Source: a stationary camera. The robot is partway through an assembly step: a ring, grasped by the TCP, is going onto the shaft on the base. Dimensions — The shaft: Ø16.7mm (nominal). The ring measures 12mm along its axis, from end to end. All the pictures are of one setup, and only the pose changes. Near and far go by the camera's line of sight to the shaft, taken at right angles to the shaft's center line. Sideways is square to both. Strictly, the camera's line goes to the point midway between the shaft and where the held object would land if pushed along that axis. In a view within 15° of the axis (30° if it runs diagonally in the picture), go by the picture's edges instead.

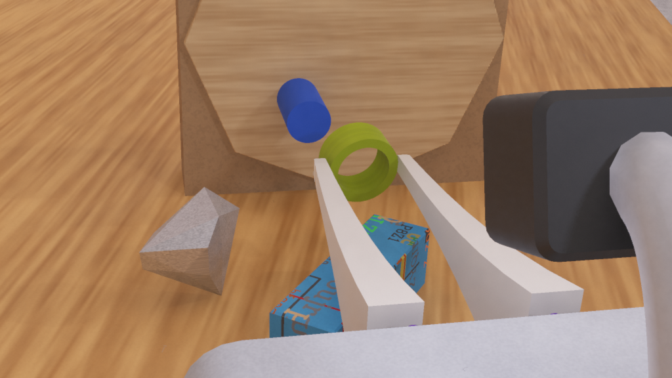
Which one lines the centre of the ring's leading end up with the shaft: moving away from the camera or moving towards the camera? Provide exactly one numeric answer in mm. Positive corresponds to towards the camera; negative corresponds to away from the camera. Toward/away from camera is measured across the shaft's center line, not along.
11.7
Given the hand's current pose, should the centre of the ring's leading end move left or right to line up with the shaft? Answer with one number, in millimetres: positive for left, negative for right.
9.1
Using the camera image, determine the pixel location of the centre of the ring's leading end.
[352, 153]
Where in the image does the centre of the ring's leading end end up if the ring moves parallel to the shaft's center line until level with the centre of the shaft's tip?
[343, 136]

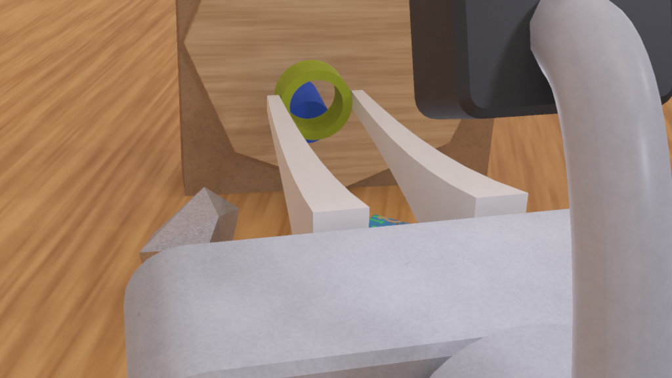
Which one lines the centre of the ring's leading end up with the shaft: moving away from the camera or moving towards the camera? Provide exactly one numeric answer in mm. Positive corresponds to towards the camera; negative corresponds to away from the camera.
-11.7
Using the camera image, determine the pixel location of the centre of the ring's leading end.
[309, 94]
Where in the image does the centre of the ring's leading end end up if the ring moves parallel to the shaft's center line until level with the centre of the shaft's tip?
[307, 90]

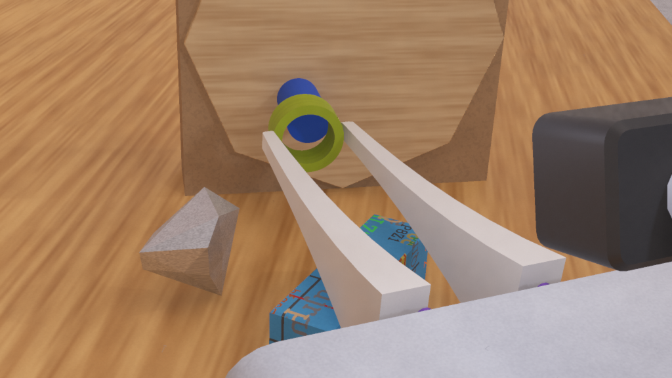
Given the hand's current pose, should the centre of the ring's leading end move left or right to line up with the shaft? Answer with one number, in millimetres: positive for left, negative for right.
-2.8
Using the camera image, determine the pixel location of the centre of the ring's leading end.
[302, 126]
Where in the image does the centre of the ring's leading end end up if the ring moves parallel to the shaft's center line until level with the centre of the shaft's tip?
[302, 124]

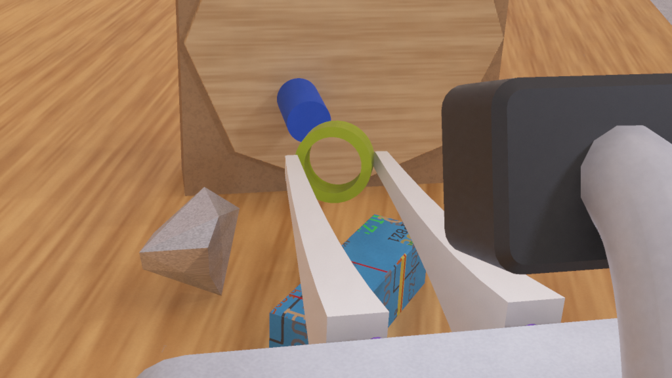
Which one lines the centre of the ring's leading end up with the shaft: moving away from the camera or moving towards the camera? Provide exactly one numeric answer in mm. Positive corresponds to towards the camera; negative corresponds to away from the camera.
3.2
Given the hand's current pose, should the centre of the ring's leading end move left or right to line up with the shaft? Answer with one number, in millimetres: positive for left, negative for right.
3.5
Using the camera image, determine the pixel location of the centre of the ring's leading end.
[337, 157]
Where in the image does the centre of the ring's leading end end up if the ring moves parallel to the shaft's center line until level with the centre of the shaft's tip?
[320, 125]

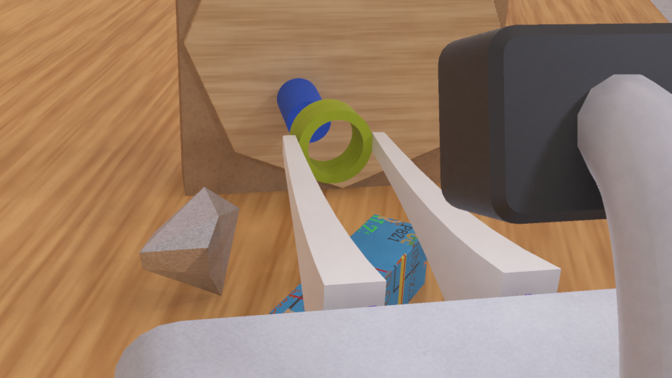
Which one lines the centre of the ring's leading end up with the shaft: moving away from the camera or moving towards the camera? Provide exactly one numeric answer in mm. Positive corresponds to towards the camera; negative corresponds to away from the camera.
-4.9
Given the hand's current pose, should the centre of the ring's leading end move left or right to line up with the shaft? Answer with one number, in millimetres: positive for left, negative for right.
3.3
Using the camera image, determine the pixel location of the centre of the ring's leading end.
[325, 135]
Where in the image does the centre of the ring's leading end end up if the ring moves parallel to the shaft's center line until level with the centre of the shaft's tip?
[311, 107]

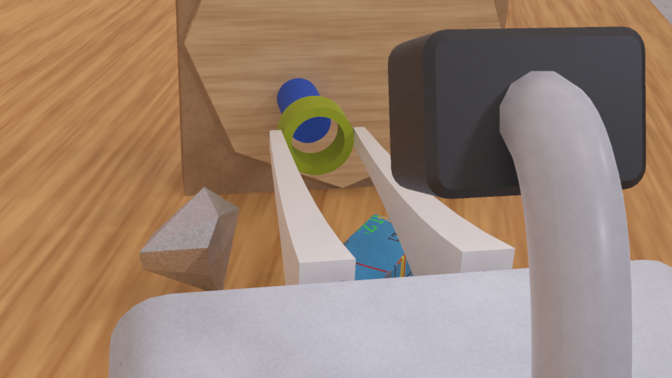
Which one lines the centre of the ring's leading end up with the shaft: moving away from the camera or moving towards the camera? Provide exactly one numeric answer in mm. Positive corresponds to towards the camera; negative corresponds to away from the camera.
0.0
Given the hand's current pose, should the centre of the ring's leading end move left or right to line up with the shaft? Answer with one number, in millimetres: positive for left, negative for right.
0.0
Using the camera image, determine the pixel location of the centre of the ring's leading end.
[312, 129]
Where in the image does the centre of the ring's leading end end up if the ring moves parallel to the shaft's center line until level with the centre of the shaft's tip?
[309, 122]
